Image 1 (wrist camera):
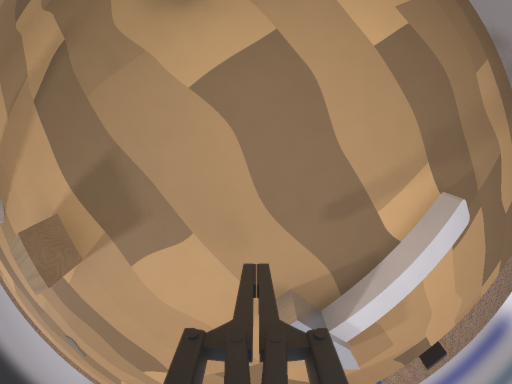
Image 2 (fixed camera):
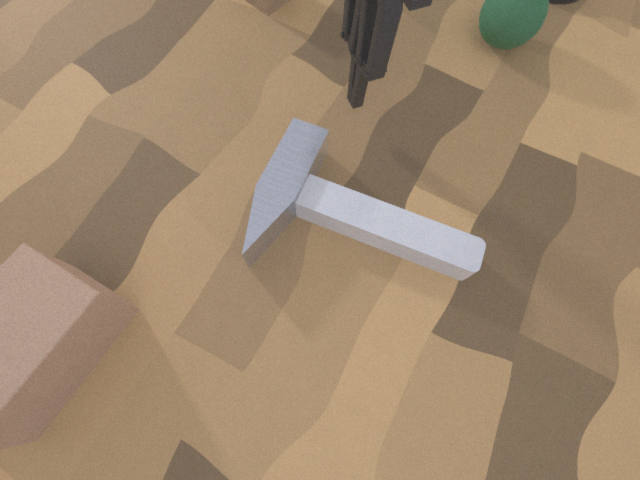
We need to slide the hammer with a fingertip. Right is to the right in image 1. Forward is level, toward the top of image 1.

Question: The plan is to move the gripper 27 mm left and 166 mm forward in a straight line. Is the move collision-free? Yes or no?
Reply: No
